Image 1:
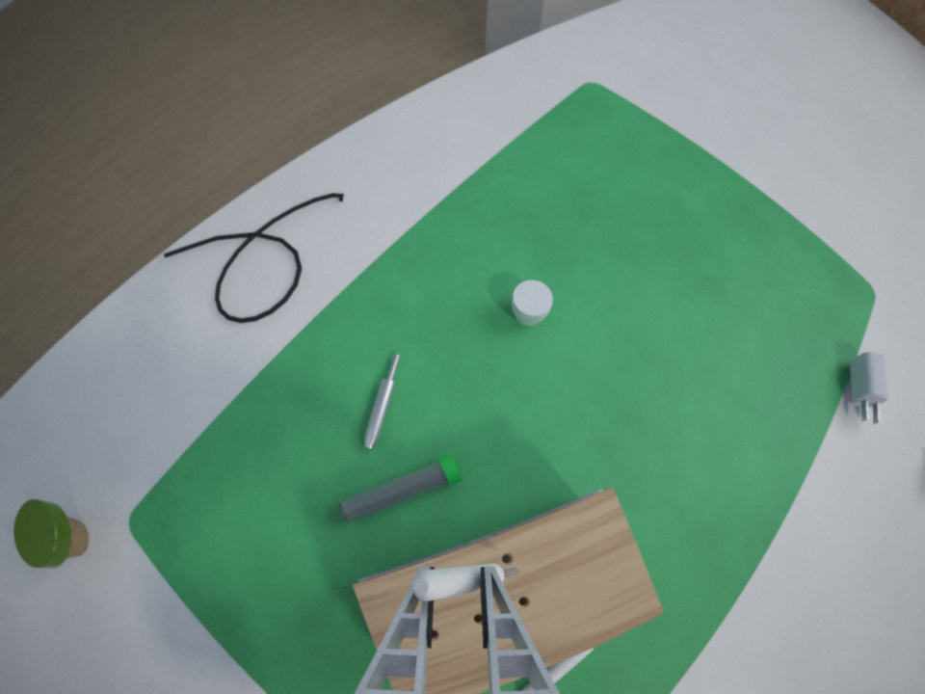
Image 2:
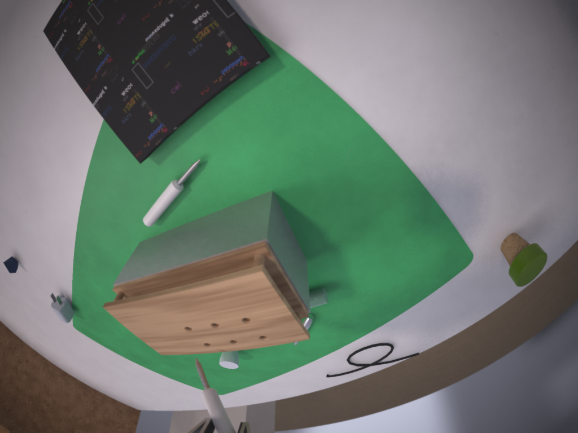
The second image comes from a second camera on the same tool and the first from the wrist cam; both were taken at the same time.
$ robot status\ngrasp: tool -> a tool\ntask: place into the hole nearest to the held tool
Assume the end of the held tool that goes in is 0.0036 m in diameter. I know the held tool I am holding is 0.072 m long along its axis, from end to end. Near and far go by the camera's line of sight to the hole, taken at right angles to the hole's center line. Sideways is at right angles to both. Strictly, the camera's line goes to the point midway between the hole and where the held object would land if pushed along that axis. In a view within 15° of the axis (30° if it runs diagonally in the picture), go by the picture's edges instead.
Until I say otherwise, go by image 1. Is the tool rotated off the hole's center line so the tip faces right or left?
right

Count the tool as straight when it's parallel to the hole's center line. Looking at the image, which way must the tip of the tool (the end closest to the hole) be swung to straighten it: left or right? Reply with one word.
left

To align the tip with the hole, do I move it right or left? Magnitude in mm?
left, 4 mm

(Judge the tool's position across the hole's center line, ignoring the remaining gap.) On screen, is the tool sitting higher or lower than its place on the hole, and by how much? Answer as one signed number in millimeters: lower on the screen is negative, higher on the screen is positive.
-5 mm

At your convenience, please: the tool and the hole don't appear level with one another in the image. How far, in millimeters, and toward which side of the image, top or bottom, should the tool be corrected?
Toward the top, 5 mm

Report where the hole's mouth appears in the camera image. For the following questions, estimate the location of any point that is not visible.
(506, 558)

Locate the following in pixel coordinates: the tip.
(519, 570)

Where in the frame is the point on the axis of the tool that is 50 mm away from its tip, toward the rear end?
(458, 581)

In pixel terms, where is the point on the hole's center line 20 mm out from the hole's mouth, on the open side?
(511, 560)

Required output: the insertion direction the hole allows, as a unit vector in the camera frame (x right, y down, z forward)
[-0.01, 0.37, 0.93]

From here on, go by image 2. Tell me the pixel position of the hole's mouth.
(207, 345)

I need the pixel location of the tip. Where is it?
(195, 357)

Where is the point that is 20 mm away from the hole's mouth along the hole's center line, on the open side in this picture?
(202, 372)

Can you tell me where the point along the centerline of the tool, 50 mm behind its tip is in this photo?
(225, 429)

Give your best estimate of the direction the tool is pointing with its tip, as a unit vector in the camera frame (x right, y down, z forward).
[-0.49, -0.46, 0.74]

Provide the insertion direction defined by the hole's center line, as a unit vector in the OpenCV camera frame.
[0.00, -0.55, 0.83]

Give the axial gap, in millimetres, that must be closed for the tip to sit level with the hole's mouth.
13 mm

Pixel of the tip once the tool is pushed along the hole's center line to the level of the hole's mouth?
(199, 341)

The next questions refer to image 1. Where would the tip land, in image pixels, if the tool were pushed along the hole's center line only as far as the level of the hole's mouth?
(516, 569)
